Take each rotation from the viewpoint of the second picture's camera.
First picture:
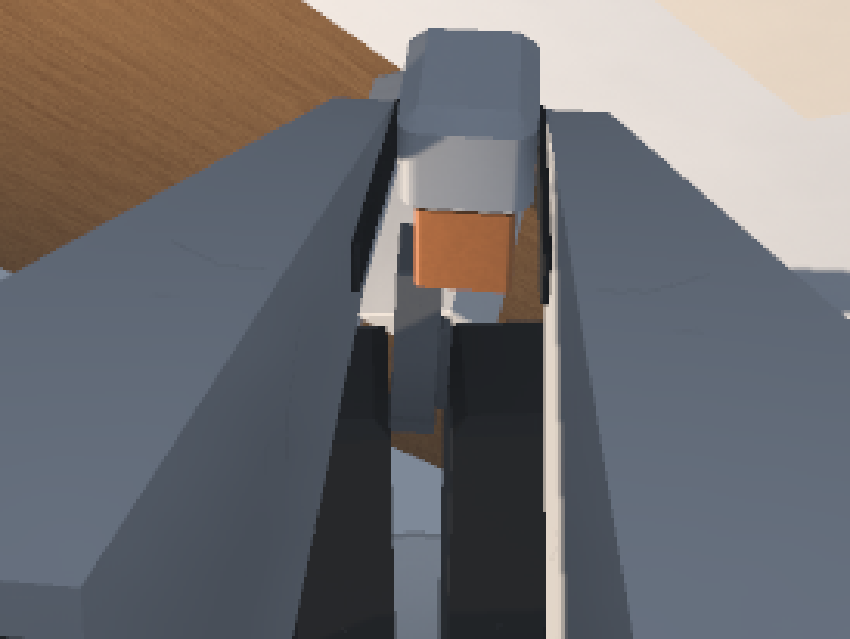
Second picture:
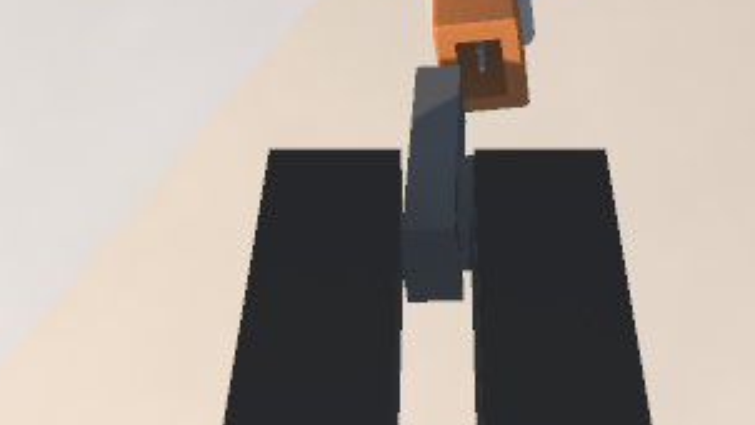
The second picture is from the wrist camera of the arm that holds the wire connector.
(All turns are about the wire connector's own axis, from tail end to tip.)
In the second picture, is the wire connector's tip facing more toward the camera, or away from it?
Away
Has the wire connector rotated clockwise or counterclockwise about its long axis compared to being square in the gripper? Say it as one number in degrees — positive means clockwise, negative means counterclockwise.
-5
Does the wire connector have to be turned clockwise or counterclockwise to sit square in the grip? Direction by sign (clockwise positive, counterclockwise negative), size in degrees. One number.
+5
